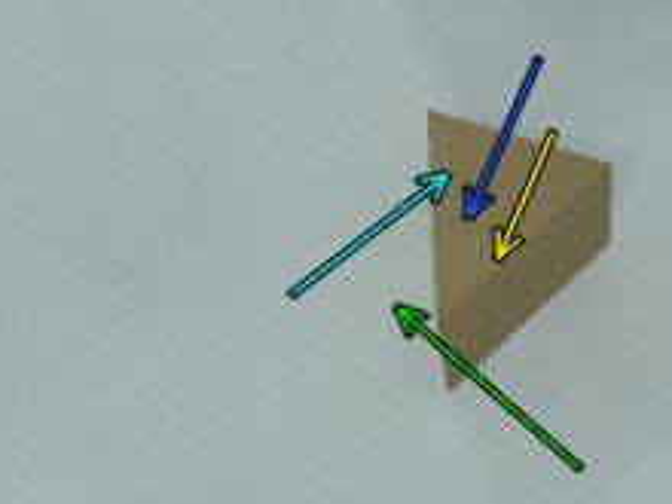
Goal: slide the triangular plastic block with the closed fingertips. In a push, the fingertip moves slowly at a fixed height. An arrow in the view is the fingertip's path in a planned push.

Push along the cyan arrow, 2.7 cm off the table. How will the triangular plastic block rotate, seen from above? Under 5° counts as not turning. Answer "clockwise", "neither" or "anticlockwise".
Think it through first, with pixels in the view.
The push goes from (293, 293) to (446, 175).
In the view, it goes mostly right.
The center of mass is at (496, 236). Projected to the push's height, it's at (493, 209).
The push's line passes above the center of mass.
Pushing right, above the center of mass, turns it clockwise.
Answer: clockwise
